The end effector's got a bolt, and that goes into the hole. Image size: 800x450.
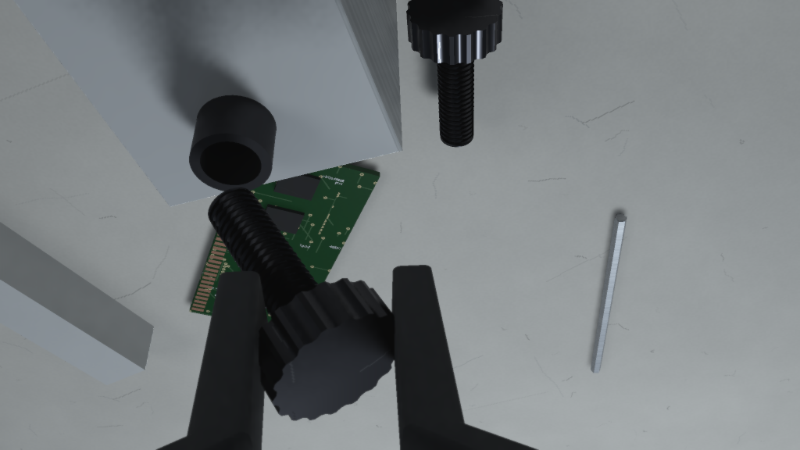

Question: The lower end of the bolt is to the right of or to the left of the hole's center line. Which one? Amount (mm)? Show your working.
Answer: Tip at (231, 206), hole at (230, 163)
Gap along the axis ≈ 7.6 mm
Pushed straight in, it lands at (236, 171)
Its miss has a component of 6.7 px to the right
Scale that way ≈ 6.47 px/mm
Offset = 6.7 / 6.47 = 1.0 mm
So: 1.0 mm right

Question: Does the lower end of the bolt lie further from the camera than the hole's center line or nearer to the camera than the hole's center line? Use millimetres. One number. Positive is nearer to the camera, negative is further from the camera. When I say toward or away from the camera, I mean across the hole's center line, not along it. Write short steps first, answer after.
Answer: Tip at (231, 206), hole at (230, 163)
Gap along the axis ≈ 7.6 mm
Pushed straight in, it lands at (236, 171)
Its miss has a component of 6.7 px further from the camera
Scale that way ≈ 4.48 px/mm
Offset = 6.7 / 4.48 = 1.5 mm
So: -1.5

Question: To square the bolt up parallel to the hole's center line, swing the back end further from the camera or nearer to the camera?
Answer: further

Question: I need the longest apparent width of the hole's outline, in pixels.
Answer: 62

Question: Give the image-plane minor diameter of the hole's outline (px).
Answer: 43

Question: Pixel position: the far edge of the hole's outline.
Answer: (227, 184)

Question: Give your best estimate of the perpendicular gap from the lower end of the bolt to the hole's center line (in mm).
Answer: 1.8
